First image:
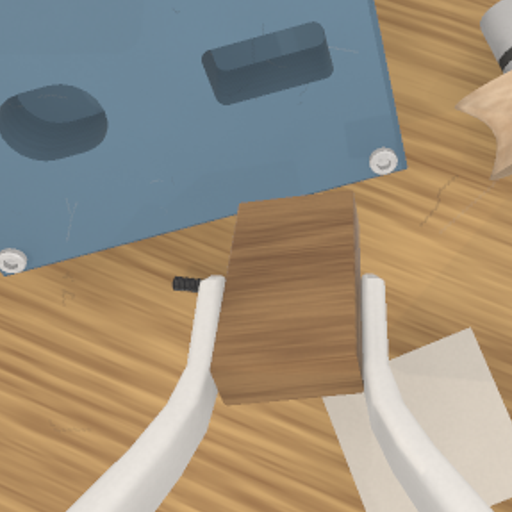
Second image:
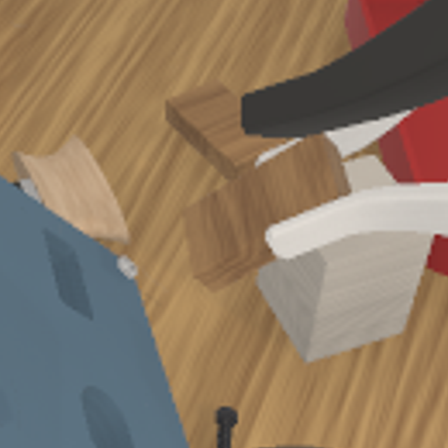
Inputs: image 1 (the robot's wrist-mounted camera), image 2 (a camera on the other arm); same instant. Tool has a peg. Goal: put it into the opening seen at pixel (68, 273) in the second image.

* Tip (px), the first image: (299, 215)
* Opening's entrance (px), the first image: (268, 64)
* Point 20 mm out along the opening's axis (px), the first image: (274, 111)
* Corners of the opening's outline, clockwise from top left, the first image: (198, 53), (321, 19), (335, 75), (219, 107)
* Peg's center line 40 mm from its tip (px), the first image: (288, 376)
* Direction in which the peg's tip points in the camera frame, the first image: [-0.01, -0.67, 0.74]
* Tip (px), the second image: (198, 250)
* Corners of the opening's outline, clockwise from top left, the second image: (41, 225), (74, 247), (95, 322), (60, 301)
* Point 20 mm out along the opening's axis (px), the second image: (129, 227)
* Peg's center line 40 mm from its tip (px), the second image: (336, 172)
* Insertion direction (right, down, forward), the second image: [-0.76, 0.55, 0.34]
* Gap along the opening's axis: 0.0267 m
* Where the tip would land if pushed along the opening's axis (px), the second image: (118, 307)
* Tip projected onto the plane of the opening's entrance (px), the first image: (289, 145)
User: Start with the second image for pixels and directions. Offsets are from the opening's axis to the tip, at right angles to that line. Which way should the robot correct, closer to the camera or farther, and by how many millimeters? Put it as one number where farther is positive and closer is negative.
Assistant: -13.4 mm
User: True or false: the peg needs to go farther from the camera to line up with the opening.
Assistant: False
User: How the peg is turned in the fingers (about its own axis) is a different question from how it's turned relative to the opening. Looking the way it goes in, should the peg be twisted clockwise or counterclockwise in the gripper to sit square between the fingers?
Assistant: It should be twisted clockwise in the gripper.
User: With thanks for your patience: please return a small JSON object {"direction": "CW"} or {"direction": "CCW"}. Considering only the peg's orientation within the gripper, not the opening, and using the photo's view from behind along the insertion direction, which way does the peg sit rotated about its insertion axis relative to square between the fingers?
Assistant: {"direction": "CCW"}
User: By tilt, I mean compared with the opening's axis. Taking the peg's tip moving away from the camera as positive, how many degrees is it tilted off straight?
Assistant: 6°
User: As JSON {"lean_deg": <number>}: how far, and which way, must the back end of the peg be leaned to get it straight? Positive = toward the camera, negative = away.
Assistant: {"lean_deg": -6}
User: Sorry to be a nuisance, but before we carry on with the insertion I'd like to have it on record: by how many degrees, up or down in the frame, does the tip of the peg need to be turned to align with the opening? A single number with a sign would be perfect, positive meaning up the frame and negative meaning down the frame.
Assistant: -6°
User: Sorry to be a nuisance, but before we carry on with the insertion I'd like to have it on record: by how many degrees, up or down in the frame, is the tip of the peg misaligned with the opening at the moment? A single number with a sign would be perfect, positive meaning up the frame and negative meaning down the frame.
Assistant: +6°
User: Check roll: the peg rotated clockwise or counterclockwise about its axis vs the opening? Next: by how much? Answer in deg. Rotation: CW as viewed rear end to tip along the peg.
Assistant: Clockwise, 4°
